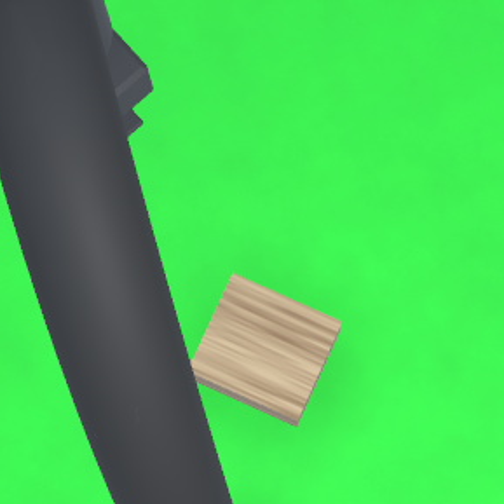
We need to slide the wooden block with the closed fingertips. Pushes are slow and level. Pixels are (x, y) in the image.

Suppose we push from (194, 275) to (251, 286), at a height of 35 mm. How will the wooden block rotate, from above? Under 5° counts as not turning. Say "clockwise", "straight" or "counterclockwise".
clockwise
